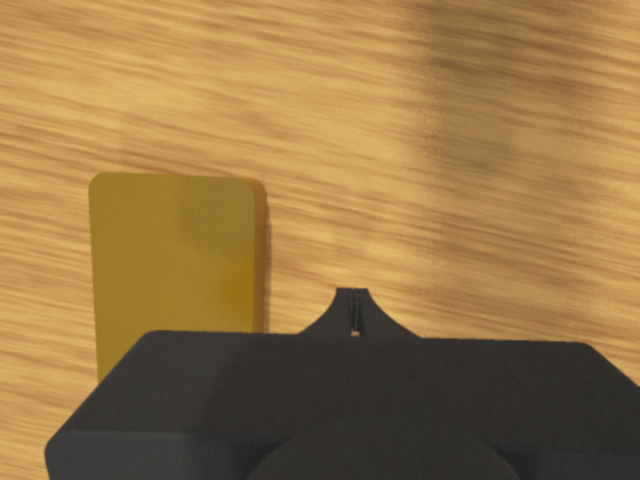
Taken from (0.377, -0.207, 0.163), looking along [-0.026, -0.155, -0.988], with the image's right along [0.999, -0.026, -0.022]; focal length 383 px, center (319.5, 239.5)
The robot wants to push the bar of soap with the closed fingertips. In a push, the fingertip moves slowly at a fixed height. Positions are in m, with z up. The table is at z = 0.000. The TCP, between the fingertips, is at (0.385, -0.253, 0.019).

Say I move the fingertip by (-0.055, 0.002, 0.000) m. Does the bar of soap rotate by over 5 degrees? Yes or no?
No
